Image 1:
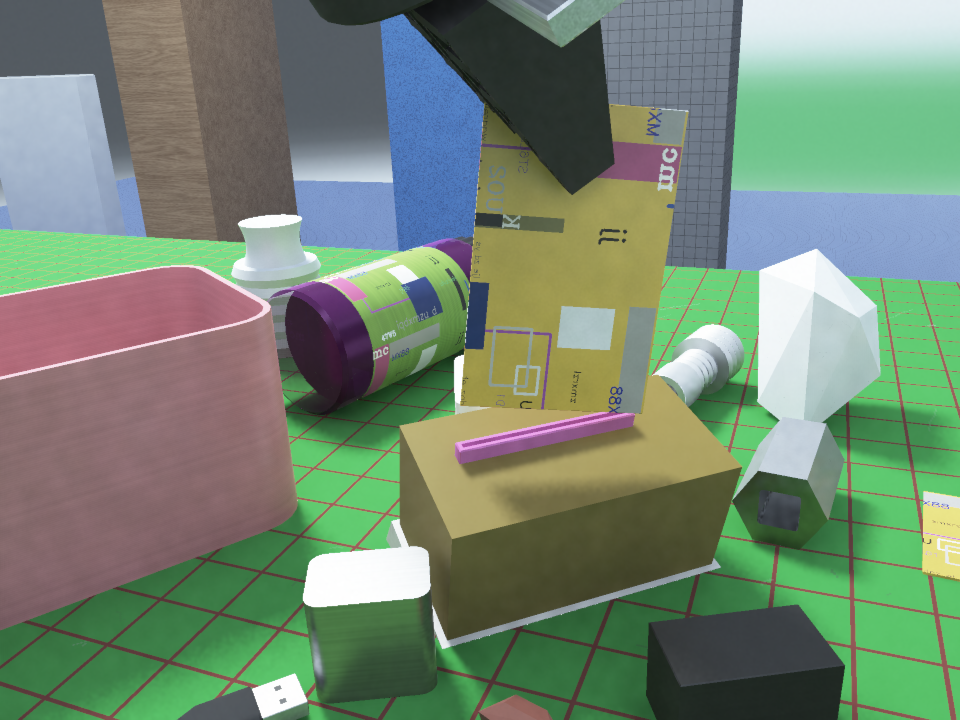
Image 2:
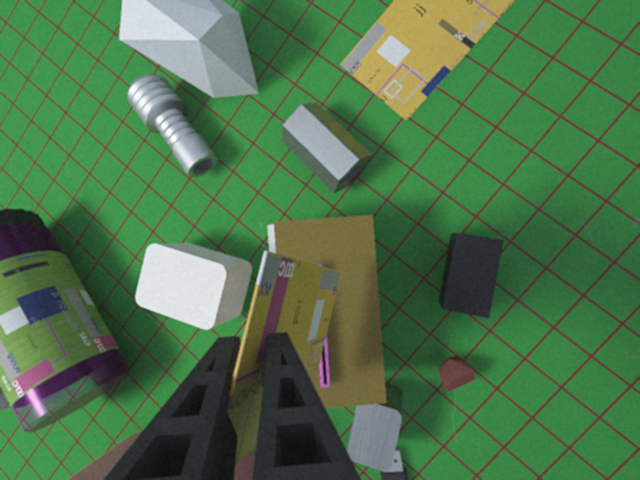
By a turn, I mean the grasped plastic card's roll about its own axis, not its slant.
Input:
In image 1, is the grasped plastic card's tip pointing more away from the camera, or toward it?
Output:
Away
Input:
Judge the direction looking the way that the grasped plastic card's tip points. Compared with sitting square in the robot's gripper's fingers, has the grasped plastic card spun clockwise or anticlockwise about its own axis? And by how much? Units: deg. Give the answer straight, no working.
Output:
Clockwise, 18°
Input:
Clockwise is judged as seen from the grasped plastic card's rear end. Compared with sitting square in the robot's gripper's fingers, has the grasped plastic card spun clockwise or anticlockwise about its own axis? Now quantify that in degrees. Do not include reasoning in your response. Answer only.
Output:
Clockwise, 18°
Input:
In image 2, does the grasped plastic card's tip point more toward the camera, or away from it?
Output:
Away
